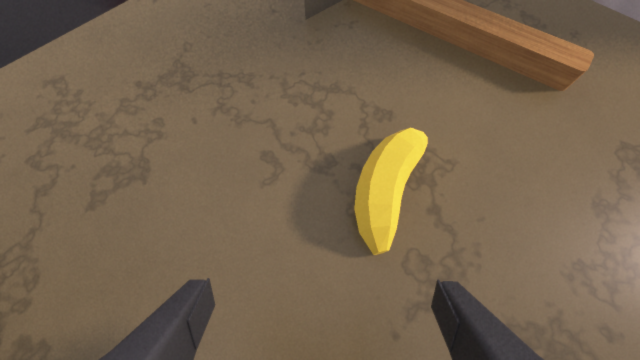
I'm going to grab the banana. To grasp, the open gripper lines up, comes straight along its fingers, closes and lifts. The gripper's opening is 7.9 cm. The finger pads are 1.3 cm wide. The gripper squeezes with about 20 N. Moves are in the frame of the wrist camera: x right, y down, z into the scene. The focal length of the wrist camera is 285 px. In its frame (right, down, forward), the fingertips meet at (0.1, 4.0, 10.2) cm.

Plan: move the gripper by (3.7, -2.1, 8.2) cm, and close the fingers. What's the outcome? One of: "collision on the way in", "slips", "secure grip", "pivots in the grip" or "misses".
secure grip
